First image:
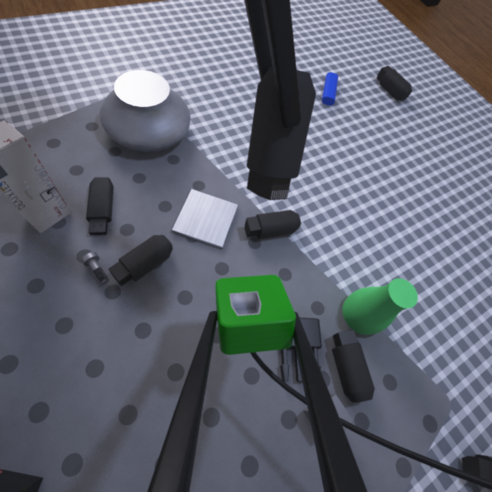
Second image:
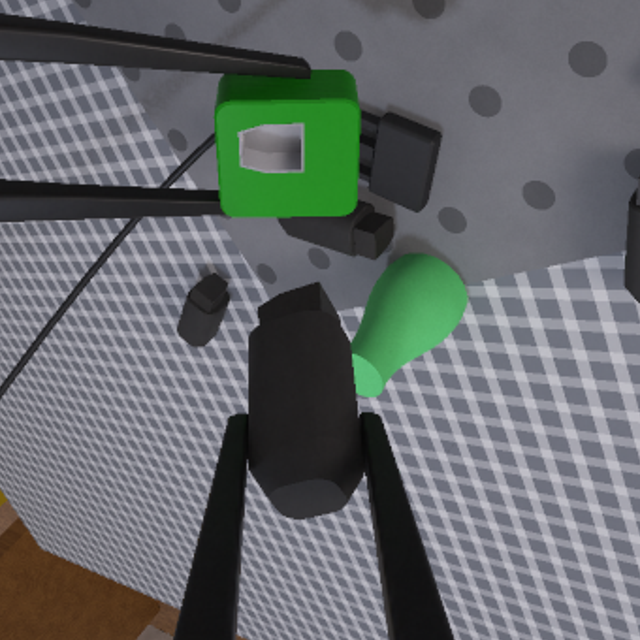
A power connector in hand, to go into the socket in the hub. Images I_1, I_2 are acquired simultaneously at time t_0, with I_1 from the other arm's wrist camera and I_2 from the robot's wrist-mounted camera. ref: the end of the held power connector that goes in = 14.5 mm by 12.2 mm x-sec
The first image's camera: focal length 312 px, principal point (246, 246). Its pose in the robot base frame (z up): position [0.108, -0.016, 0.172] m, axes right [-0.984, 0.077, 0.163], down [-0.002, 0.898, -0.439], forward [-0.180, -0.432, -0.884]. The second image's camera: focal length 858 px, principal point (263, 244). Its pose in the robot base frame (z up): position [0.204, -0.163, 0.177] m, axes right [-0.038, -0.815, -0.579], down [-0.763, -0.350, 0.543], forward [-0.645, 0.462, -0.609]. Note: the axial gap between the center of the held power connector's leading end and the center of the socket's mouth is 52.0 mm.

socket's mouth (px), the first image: (245, 303)
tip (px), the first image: (268, 193)
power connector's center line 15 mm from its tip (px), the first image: (274, 157)
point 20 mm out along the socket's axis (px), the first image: (246, 268)
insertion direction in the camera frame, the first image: [-0.02, 0.87, 0.49]
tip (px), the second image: (297, 308)
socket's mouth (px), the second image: (271, 148)
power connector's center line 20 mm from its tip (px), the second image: (302, 384)
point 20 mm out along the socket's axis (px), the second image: (270, 191)
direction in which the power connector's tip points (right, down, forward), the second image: [-0.01, -0.68, 0.73]
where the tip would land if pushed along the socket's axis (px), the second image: (294, 178)
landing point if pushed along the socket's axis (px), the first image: (262, 294)
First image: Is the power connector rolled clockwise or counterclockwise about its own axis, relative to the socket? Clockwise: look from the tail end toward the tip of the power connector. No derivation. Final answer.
counterclockwise
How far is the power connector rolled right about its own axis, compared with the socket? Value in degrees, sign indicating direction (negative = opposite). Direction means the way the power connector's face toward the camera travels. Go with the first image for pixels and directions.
+22
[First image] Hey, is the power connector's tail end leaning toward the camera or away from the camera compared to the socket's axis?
away
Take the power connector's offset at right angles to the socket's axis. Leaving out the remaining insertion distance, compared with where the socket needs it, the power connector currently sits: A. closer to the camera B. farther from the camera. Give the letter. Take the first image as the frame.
B
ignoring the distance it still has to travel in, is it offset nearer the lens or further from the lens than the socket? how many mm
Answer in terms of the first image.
further from the lens, 7.4 mm
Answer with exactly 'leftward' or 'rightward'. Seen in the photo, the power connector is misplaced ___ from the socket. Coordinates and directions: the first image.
rightward
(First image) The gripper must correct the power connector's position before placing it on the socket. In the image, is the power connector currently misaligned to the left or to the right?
To the right
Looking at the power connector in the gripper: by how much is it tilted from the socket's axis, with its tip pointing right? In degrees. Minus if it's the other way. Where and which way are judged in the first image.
-7
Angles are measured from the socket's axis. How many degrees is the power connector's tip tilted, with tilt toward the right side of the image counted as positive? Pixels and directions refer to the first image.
-7°
